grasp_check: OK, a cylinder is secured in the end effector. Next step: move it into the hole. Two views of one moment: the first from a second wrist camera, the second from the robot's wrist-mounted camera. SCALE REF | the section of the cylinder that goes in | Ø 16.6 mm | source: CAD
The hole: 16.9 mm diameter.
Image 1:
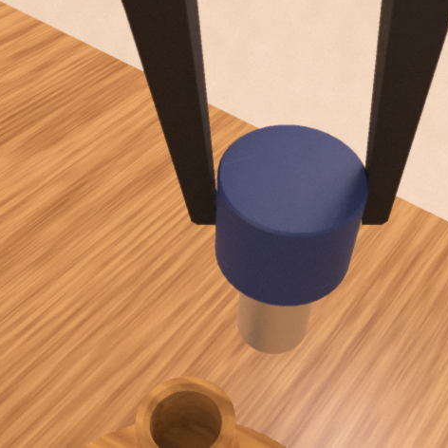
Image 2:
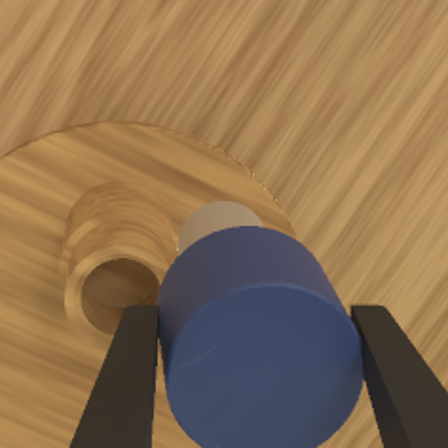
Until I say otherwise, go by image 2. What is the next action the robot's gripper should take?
Swing the cylinder's back end 4° towards the camera, pivoting on its tip. Move the cylinder 21 mm left and 13 mm away from the camera. Then slide it straight in.
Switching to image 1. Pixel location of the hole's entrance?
(185, 419)
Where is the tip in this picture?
(272, 322)
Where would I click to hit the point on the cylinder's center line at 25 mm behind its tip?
(281, 259)
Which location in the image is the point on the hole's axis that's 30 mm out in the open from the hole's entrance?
(184, 346)
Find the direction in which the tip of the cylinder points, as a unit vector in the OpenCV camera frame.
[-0.09, 0.66, 0.75]
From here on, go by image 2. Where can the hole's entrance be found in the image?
(121, 299)
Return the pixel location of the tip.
(222, 243)
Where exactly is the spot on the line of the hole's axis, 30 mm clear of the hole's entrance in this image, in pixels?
(123, 358)
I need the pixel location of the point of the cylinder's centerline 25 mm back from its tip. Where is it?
(240, 299)
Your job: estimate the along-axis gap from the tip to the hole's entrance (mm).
17
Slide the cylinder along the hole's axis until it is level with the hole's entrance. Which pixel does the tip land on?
(213, 219)
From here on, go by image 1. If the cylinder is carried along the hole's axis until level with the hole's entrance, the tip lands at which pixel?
(267, 362)
